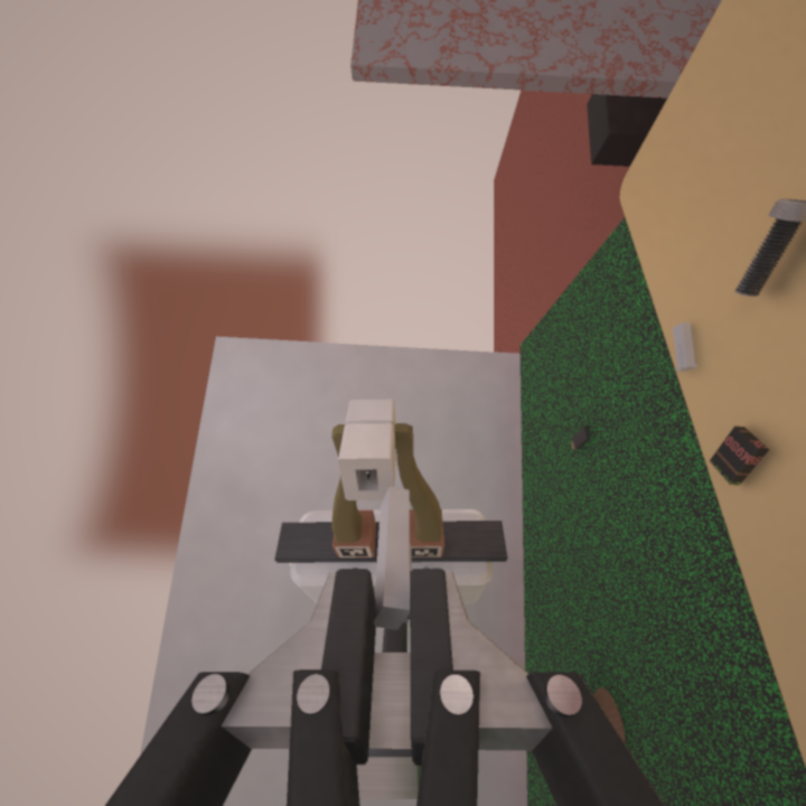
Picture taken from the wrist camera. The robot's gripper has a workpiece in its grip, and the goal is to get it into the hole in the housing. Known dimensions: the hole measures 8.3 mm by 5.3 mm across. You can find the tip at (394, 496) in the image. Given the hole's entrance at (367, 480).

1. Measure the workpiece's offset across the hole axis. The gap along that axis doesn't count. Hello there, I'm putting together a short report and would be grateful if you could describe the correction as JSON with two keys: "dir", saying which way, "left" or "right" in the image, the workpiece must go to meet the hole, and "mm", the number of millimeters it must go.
{"dir": "left", "mm": 7.1}
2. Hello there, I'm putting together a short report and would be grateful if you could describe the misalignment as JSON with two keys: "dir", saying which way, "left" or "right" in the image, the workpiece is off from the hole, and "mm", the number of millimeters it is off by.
{"dir": "right", "mm": 7.1}
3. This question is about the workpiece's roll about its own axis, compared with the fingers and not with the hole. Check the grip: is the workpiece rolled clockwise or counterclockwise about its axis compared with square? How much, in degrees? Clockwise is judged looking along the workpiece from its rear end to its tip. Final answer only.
18.5° clockwise
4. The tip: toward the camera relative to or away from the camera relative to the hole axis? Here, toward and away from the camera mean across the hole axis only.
Away
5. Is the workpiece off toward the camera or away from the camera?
away from the camera
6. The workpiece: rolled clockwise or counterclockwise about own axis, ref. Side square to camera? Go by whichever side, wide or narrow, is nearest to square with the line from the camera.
Clockwise
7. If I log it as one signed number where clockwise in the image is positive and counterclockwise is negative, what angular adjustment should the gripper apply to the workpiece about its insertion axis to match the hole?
-18.5°
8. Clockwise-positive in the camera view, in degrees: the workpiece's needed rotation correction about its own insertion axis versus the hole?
-18.5°
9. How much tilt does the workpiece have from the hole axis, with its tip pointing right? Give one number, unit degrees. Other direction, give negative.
0.0
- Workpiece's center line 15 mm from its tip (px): (392, 552)
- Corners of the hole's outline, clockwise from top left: (355, 469), (376, 469), (379, 490), (358, 491)
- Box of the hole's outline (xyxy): [355, 469, 379, 491]
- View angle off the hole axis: 50.5°
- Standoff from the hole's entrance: 2.3 mm
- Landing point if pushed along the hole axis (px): (394, 489)
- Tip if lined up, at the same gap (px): (366, 487)
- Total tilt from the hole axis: 0.0°
